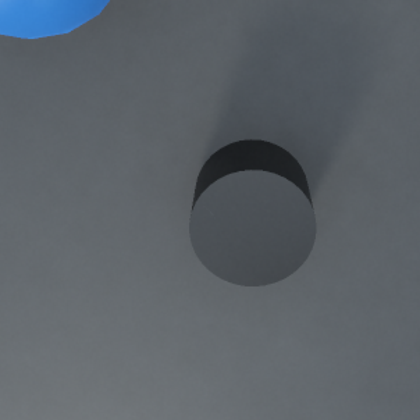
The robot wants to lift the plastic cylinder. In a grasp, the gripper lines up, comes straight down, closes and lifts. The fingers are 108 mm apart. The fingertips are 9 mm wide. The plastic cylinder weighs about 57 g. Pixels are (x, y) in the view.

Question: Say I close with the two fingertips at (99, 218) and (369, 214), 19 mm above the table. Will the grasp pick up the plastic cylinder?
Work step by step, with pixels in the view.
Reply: Way in: clear.
The fingers overlap it by 15 mm from their tips.
Width at the pads: 48 mm
Once gripped, the pads press on it head-on.
Weight: about 57 g
Center of mass: (252, 212), 1 mm horizontally from the middle of where it's gripped
The pads can hold that.
Answer: Yes.
